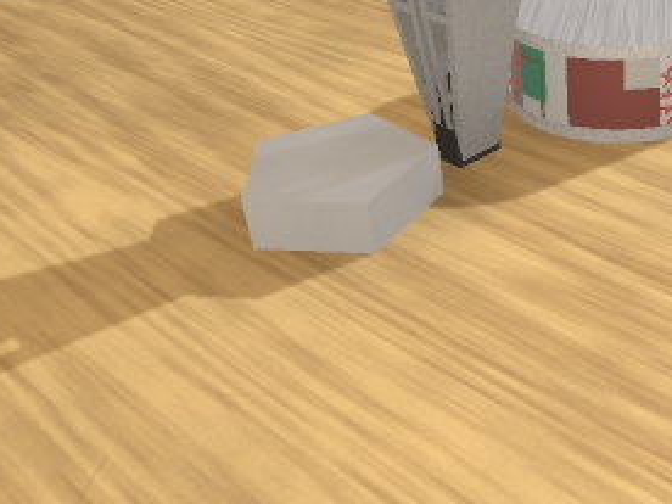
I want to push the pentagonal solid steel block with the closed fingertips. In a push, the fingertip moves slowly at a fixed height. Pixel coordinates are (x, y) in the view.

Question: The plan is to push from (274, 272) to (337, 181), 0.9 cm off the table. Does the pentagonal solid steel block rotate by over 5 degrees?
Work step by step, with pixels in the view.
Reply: In the view, it goes mostly up.
The center of mass is at (340, 181).
The push's line passes through the center of mass.
Pushing up, through the center of mass, slides it with almost no turn.
Answer: No.
